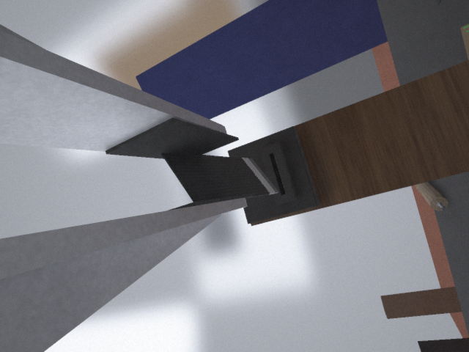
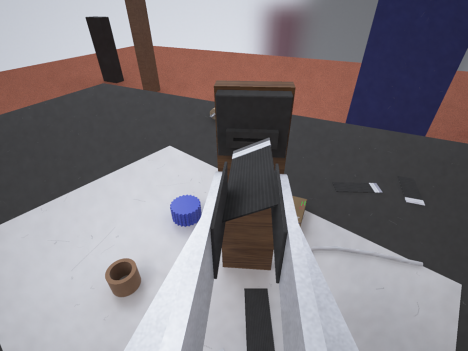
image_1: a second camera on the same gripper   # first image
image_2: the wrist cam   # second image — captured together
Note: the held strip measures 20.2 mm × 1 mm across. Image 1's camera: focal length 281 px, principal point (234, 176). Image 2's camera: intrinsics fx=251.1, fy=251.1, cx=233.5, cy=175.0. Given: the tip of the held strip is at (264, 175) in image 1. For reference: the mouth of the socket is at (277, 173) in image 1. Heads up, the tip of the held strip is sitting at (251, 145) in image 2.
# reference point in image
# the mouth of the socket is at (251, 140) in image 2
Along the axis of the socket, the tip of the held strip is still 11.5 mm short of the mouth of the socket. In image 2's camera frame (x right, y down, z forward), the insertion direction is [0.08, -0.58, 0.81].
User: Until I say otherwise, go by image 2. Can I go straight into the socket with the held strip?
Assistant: Not yet. Swing the held strip's tail end 7 deg away from the camera, pivoting on its tip. Twist it 24 deg clockwise, as seen from its tail end. Shift the held strip 3.1 mm away from the camera. Then slide it straight in.

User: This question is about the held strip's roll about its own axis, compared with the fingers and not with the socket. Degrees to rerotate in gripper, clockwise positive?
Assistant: +24°
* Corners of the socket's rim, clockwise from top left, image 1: (269, 153), (273, 152), (285, 193), (281, 195)
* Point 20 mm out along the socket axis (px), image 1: (265, 172)
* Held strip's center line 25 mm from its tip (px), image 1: (237, 176)
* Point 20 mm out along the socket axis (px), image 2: (250, 158)
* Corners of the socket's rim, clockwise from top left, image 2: (233, 138), (270, 139), (270, 142), (233, 141)
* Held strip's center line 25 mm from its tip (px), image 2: (250, 166)
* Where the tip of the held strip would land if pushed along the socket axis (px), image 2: (251, 135)
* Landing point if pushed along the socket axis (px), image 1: (271, 175)
